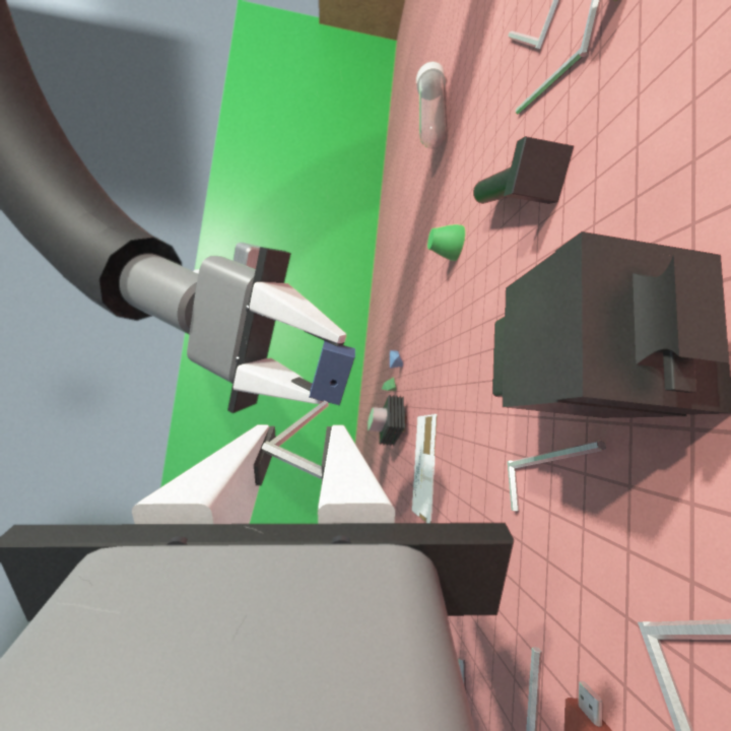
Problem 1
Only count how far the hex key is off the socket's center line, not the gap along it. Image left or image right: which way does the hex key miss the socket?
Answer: Image left
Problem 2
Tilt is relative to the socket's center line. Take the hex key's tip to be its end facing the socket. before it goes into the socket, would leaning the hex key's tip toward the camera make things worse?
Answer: no
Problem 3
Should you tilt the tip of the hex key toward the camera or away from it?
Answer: toward
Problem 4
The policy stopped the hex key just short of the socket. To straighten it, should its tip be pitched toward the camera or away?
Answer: Its tip should be pitched toward the camera.
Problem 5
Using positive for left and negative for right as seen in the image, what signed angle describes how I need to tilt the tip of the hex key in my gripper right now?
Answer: 16°
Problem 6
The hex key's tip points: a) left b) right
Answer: b
